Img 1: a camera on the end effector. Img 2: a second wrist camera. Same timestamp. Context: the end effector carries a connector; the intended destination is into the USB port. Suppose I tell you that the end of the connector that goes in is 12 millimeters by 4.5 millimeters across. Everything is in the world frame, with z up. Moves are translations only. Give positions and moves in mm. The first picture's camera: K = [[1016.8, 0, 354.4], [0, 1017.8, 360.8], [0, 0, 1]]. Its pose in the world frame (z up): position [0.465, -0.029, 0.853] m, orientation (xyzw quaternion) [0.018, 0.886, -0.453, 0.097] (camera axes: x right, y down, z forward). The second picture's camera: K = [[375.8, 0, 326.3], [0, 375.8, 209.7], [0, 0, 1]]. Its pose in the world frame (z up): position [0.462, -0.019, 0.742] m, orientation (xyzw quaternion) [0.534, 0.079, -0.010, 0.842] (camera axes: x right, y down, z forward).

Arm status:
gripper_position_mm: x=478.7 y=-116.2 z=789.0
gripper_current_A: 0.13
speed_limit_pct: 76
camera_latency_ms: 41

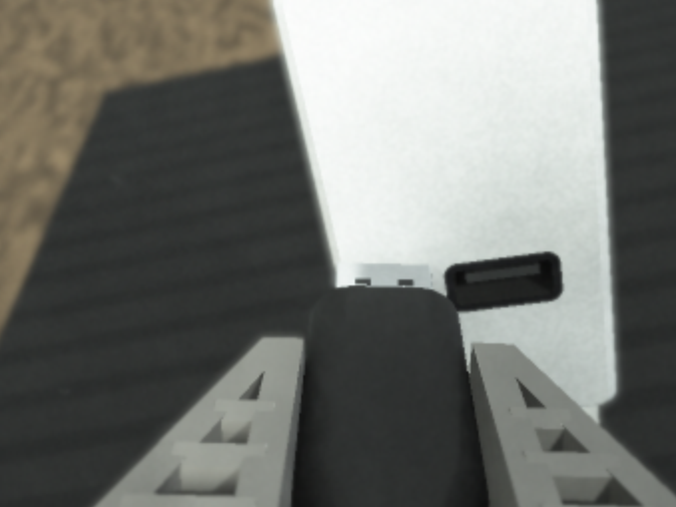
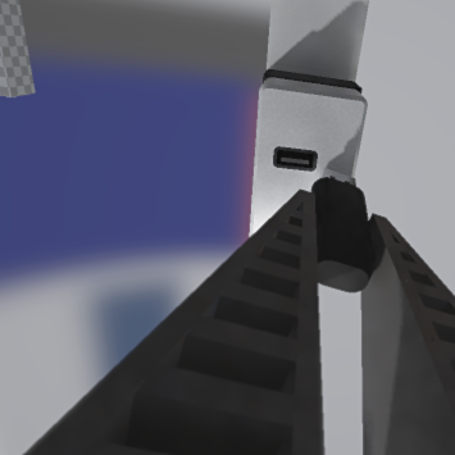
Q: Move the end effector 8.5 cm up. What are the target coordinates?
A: x=478.7 y=-116.2 z=874.0
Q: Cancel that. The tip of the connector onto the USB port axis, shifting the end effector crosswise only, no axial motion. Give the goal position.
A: x=463.5 y=-116.2 z=784.6
